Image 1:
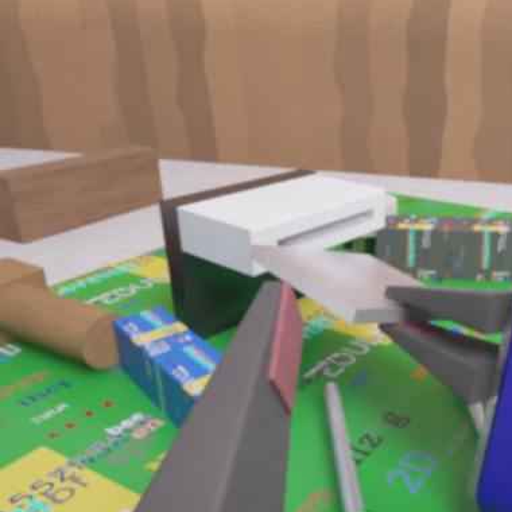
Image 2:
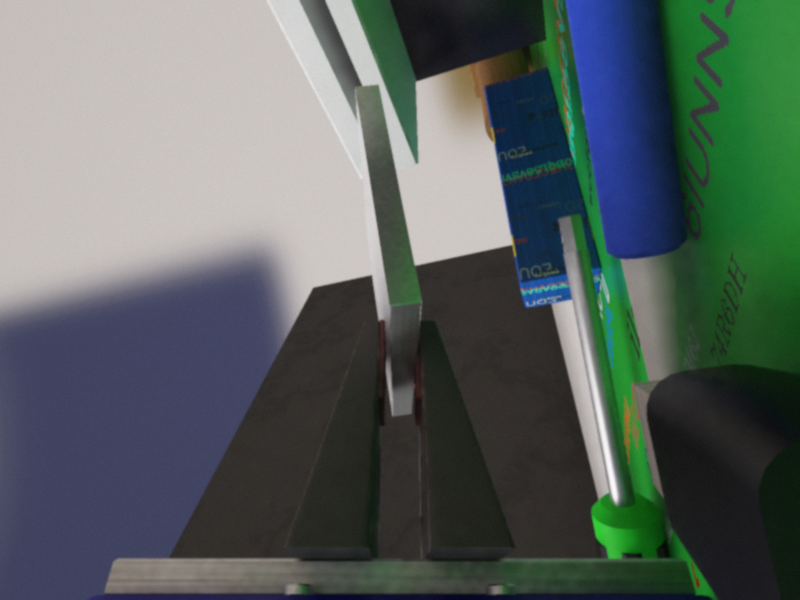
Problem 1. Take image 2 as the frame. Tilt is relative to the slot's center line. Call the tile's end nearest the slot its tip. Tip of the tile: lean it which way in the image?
Right
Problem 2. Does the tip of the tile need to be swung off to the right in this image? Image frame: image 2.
Yes.
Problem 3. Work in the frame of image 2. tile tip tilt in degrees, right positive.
-9
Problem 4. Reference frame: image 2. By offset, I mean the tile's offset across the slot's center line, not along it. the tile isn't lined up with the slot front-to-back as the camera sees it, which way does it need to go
forward, toward the camera
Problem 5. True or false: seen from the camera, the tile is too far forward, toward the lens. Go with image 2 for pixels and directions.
False
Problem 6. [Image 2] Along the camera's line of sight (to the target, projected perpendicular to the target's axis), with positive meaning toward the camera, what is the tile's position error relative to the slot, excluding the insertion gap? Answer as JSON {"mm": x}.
{"mm": -29.1}
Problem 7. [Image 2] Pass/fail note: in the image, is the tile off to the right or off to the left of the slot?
Off to the right
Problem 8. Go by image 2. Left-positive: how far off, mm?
-15.4 mm
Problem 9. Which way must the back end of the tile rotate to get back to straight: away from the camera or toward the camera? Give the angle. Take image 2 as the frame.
Toward the camera, 3°
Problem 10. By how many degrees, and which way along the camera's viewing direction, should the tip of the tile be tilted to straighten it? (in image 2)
3° away from the camera
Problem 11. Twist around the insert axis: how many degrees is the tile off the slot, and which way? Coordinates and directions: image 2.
19°, clockwise
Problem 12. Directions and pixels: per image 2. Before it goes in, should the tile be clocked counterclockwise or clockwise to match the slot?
counterclockwise
